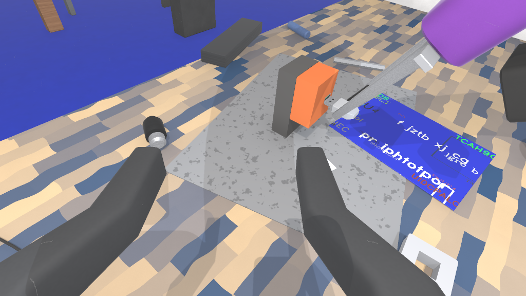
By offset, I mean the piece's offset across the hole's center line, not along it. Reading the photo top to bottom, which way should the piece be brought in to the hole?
Toward the top
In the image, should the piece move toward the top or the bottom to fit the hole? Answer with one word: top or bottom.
top
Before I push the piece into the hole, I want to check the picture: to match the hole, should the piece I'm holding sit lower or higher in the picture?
higher
